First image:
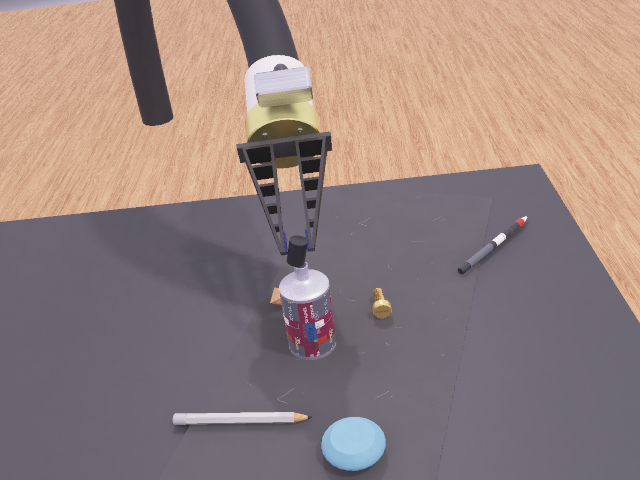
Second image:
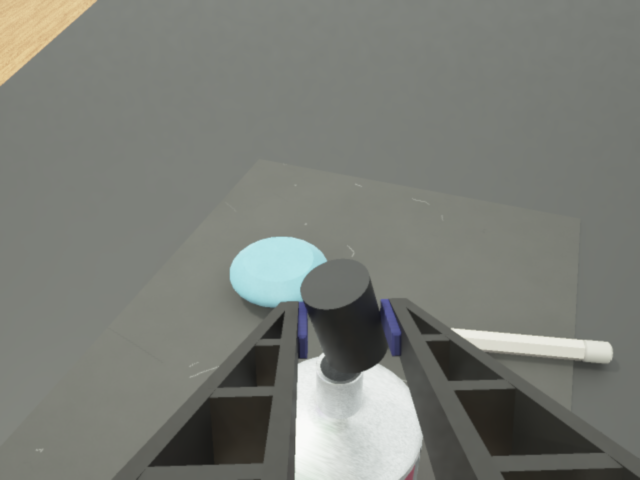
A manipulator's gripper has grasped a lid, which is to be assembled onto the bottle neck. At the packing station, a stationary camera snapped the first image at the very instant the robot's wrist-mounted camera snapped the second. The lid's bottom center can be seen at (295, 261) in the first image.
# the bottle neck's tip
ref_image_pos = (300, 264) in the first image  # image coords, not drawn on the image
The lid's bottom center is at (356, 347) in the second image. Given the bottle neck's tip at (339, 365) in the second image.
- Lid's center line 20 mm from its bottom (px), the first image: (298, 243)
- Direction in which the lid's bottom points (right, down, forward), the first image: [-0.13, 0.84, 0.53]
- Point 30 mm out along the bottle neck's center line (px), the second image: (340, 277)
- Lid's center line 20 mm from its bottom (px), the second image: (337, 292)
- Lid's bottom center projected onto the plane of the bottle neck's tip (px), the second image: (355, 360)
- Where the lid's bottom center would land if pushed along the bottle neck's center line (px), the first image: (296, 266)
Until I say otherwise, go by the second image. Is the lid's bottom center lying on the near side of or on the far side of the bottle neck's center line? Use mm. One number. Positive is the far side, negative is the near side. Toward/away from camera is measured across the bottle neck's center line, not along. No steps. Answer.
2
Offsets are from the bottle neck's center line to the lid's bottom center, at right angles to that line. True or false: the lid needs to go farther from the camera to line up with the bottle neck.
False
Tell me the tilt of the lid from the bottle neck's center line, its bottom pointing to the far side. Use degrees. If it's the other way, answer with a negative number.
2
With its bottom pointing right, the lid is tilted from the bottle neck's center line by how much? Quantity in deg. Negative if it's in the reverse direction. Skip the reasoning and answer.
14
